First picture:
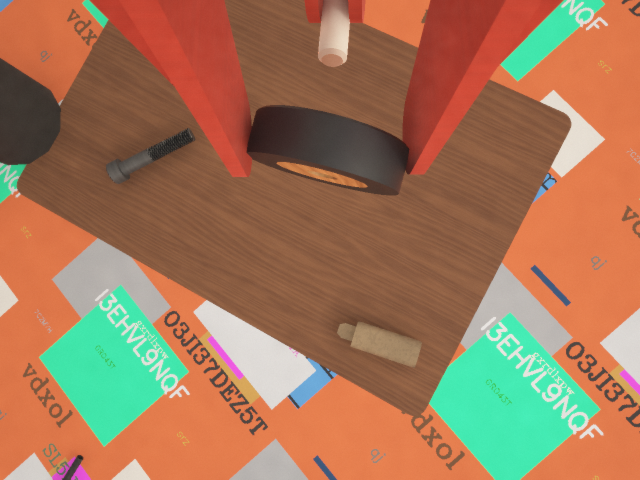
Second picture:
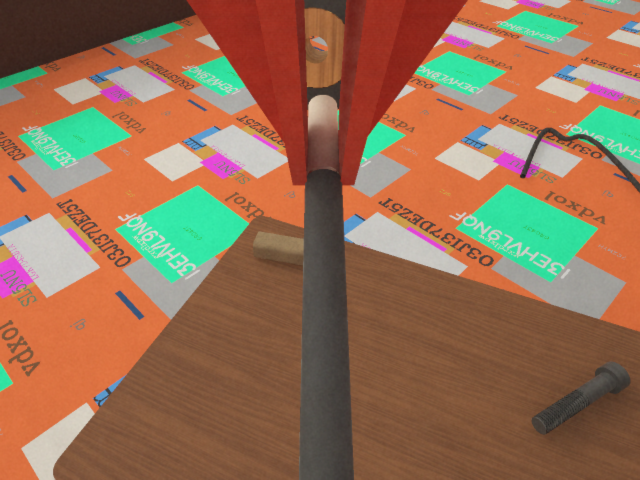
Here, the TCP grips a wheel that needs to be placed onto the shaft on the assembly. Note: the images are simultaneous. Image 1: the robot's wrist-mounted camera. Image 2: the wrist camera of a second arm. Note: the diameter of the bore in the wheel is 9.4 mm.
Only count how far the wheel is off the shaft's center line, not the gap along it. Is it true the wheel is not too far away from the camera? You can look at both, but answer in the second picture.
Yes
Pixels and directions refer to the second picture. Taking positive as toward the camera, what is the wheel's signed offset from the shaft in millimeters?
+2.8 mm
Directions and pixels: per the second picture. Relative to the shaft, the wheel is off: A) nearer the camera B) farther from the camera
A
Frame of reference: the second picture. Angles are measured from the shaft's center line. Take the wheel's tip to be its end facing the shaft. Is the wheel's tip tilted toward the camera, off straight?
Yes.
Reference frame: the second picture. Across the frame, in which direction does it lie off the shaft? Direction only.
left
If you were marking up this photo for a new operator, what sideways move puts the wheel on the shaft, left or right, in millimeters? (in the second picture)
Right, 2.6 mm
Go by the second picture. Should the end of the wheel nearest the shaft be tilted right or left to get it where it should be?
right
